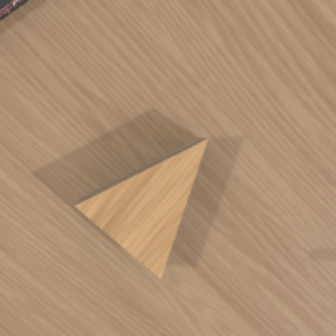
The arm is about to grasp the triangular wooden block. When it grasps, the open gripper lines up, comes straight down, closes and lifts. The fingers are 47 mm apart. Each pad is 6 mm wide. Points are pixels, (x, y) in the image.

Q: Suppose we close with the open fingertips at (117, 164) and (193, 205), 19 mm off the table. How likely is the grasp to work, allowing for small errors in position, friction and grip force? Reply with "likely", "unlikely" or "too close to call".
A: likely
